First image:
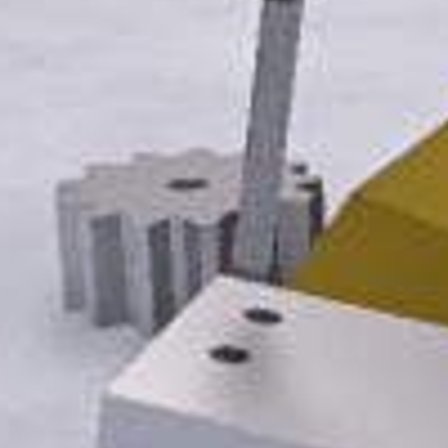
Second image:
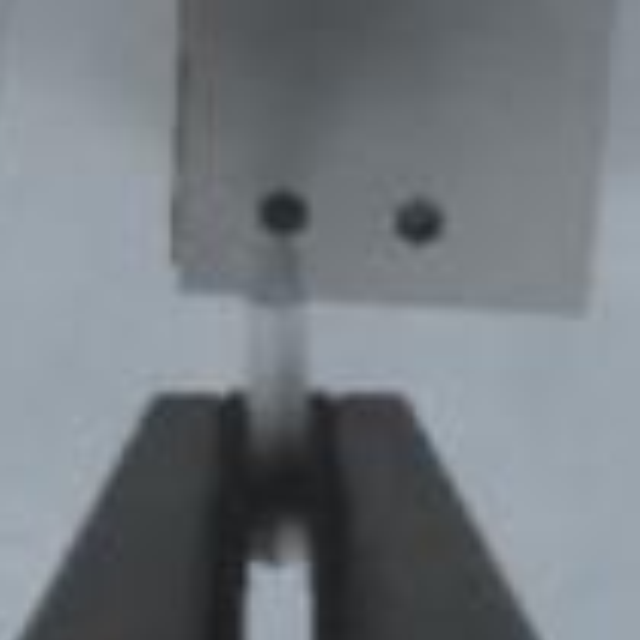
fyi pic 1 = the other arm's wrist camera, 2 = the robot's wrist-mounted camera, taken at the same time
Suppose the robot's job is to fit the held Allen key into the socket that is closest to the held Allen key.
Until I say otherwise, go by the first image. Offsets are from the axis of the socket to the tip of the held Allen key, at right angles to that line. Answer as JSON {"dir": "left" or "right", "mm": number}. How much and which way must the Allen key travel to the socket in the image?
{"dir": "right", "mm": 2.3}
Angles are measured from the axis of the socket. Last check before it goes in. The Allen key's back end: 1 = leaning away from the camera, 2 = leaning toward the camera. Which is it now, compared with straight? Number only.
2
